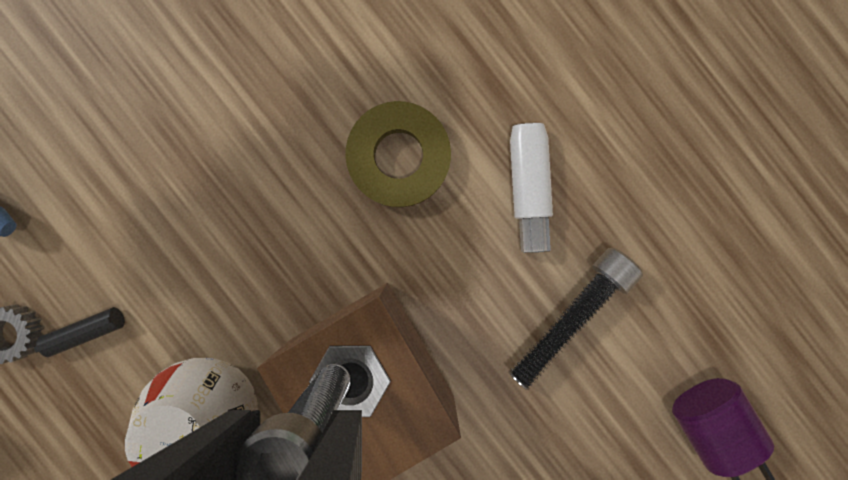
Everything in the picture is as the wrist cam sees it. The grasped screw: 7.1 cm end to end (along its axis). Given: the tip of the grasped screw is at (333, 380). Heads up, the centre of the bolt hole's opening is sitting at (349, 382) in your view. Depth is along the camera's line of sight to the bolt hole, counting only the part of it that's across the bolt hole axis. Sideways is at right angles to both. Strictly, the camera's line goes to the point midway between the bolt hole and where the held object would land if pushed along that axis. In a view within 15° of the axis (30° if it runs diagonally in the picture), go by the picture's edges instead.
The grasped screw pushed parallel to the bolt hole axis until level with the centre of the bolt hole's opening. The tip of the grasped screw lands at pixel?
(335, 377)
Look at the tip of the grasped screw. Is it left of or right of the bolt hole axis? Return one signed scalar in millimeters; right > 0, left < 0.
-5.3
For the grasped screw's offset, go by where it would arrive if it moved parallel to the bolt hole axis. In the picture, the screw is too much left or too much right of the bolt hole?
Too much left
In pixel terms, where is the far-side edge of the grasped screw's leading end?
(326, 394)
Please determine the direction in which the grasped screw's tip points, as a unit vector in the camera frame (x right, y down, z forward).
[0.00, 0.01, 1.00]
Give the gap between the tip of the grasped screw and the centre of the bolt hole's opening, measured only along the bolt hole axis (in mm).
3.3 mm
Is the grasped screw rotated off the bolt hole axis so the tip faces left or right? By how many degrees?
Right, 0.8°
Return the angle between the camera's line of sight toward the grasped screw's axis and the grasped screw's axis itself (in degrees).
18.8°
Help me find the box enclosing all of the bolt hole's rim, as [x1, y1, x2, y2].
[331, 364, 367, 399]
